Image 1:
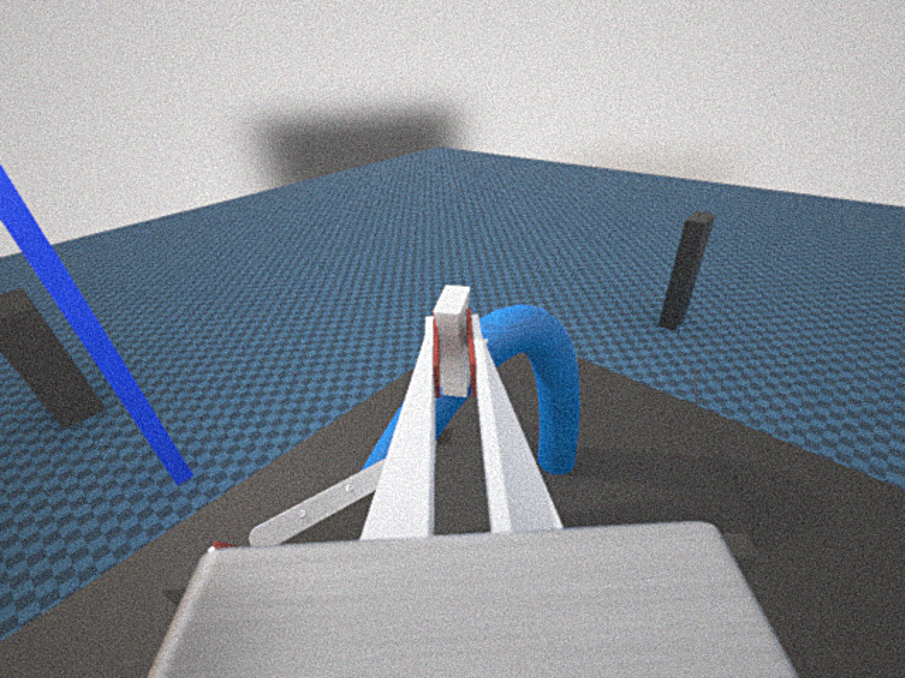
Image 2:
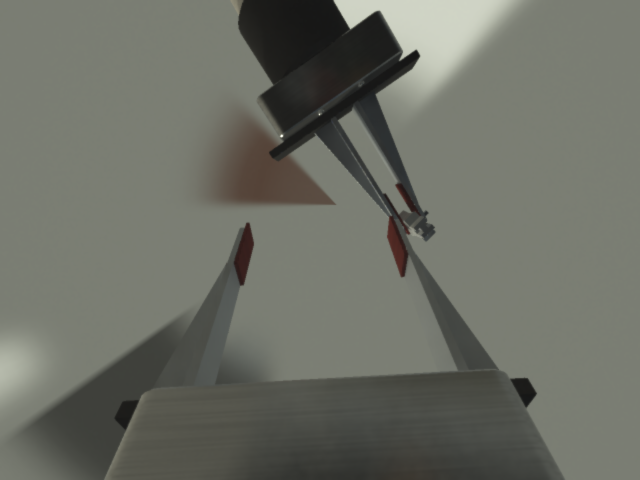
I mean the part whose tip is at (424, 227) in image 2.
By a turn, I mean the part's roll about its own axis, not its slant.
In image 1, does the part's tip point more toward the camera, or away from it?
away

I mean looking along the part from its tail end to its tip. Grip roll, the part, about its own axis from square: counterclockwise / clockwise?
clockwise

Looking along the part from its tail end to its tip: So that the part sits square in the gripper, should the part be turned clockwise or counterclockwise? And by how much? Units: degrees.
13 degrees counterclockwise

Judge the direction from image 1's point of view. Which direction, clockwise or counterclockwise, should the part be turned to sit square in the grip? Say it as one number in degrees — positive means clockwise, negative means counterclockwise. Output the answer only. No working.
-13
